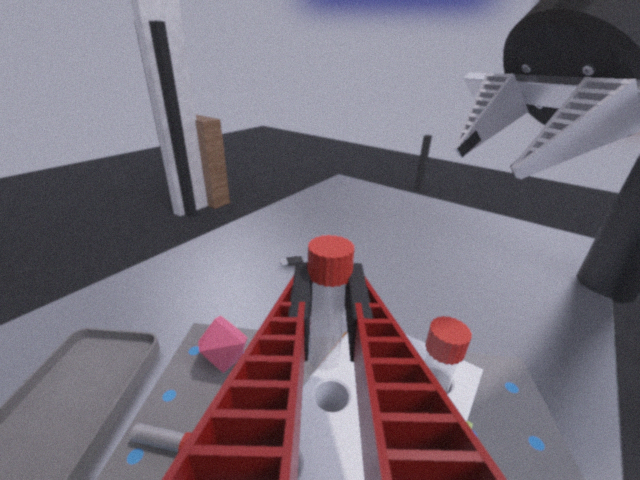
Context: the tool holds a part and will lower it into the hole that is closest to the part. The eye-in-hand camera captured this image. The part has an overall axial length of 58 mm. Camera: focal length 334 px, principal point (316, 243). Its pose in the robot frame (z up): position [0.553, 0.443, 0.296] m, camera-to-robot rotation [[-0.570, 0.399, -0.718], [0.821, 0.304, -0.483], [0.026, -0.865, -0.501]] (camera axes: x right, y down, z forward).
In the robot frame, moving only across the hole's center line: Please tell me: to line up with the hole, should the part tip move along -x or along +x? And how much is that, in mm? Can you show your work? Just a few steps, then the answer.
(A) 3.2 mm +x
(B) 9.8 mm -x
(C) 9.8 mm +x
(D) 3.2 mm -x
Move right ≈ 4.2 mm, along [-0.50, 0.87, 0.00]
Move to the far side ≈ -6.1 mm, along [-0.87, -0.50, 0.00]
x: 4.2 × -0.5 + -6.1 × -0.87 = 3.2 mm
Answer: A
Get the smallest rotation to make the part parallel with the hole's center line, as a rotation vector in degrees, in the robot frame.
[-1, 1, 0]
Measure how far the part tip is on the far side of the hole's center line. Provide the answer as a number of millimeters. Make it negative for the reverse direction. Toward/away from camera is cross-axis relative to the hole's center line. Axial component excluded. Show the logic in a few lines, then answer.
Leading end at (324, 359), hole at (331, 394)
Gap along the axis ≈ 15.5 mm
Pushed straight in, it lands at (323, 382)
Its miss has a component of 11.6 px to the far side
Scale that way ≈ 1.88 px/mm
Offset = 11.6 / 1.88 = 6.2 mm
Answer: +6.2
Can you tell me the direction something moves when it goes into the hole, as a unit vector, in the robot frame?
[0.00, 0.00, -1.00]
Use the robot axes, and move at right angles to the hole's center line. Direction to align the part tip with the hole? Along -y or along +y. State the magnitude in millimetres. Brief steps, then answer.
Move right ≈ 4.2 mm, along [-0.50, 0.87, 0.00]
Move to the far side ≈ -6.1 mm, along [-0.87, -0.50, 0.00]
y: 4.2 × 0.87 + -6.1 × -0.5 = 6.7 mm
Answer: 6.7 mm +y
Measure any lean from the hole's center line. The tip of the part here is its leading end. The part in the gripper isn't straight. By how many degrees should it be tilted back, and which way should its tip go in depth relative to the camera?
2°, tip away from the camera
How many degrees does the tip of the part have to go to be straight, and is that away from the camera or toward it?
2°, away from the camera
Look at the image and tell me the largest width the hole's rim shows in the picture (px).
35
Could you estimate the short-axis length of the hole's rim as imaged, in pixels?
31
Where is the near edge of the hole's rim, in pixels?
(330, 410)
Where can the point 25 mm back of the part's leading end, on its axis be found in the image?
(327, 316)
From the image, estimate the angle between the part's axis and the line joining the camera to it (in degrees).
42
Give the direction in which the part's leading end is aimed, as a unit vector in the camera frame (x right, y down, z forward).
[-0.03, 0.88, 0.48]
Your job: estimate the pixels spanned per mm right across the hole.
2.2
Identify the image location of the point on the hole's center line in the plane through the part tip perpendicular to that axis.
(333, 371)
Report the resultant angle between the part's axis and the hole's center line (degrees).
2
